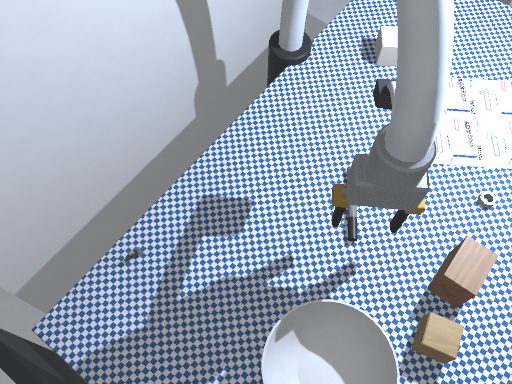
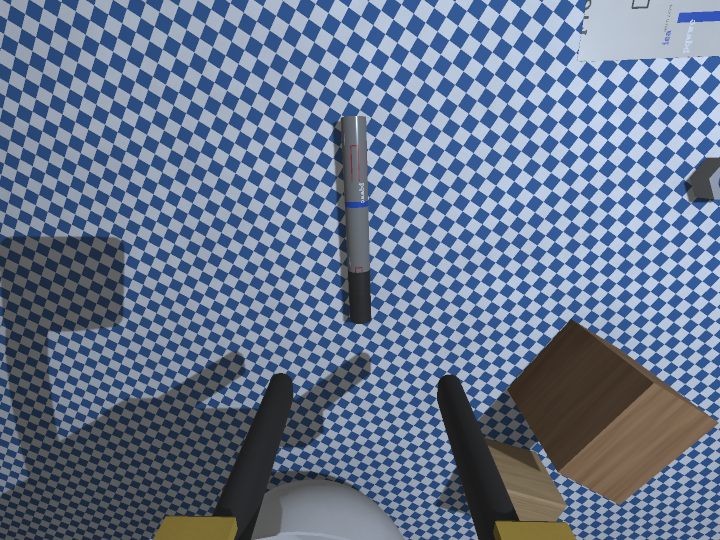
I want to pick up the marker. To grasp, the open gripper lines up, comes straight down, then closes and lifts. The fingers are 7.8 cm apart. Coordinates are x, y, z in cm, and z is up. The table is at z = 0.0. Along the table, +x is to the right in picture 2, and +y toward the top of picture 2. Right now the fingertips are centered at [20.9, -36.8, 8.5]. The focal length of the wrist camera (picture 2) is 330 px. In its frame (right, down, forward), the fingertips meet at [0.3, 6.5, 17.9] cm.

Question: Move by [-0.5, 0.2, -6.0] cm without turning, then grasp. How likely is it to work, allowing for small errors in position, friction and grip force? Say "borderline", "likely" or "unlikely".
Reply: unlikely

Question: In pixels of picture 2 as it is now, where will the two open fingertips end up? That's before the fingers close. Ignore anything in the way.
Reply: [304, 330] and [413, 331]

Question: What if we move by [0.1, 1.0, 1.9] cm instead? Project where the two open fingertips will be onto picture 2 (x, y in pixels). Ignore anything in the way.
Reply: [286, 397] and [449, 398]

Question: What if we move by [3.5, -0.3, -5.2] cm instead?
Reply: [360, 344] and [472, 345]
